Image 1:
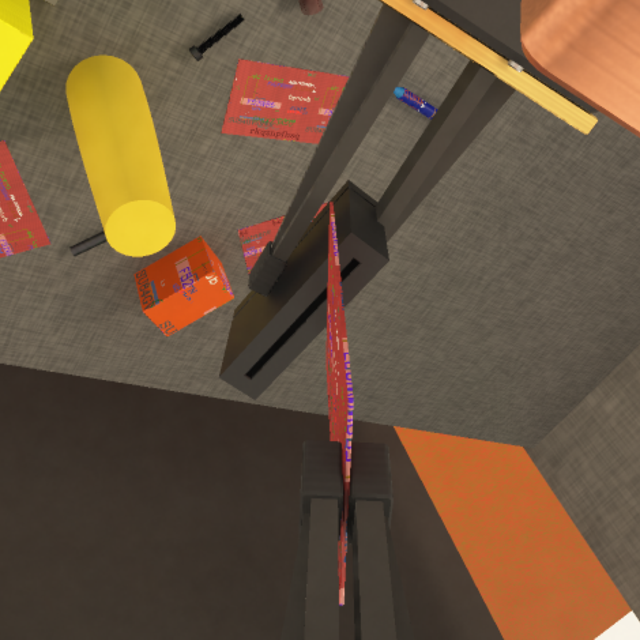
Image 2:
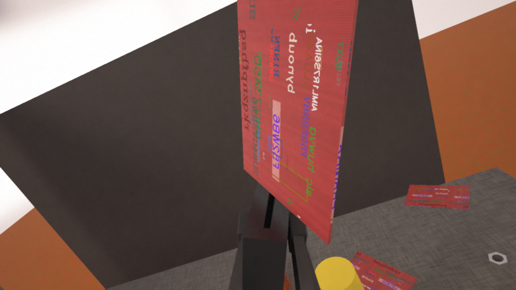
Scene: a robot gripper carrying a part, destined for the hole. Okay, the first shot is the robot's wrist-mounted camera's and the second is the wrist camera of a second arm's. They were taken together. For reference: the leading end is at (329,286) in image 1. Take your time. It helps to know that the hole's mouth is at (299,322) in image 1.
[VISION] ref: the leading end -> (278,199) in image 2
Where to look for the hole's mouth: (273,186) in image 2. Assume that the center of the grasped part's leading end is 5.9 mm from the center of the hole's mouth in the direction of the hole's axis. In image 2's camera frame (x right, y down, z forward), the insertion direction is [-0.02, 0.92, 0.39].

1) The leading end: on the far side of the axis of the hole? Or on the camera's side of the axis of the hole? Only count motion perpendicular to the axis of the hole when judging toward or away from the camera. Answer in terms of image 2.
camera's side

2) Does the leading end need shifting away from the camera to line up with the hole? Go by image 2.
yes

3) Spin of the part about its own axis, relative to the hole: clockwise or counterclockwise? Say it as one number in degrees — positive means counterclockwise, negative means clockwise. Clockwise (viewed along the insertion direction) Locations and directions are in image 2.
38

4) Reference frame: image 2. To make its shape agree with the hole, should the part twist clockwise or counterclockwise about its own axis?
clockwise

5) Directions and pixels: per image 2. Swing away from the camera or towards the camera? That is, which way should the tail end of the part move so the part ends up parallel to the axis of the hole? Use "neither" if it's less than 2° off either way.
neither

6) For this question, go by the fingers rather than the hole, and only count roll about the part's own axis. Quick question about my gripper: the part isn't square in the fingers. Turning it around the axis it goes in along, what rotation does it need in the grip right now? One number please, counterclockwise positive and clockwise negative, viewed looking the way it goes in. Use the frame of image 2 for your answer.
-2°

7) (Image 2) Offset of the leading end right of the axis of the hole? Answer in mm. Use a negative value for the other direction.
2.1

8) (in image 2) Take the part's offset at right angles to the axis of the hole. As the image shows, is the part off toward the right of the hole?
Yes

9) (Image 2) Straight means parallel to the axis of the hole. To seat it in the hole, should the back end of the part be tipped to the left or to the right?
right
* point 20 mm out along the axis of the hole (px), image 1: (297,359)
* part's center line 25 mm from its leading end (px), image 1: (332,333)
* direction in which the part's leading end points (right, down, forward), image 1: [-0.02, -0.48, 0.88]
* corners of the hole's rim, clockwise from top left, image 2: (275,158), (280,159), (270,227), (263,227)
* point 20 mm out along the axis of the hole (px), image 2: (275,144)
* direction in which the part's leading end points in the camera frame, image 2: [0.01, 0.91, 0.41]
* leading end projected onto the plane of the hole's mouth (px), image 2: (277,212)
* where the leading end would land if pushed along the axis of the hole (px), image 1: (329,276)

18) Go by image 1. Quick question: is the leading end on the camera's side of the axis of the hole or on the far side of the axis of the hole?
camera's side

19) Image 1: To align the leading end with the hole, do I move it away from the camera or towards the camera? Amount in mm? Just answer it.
16.6 mm away

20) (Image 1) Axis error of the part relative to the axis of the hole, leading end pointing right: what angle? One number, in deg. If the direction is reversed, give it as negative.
-2

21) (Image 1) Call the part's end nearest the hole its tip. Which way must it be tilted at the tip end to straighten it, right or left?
right
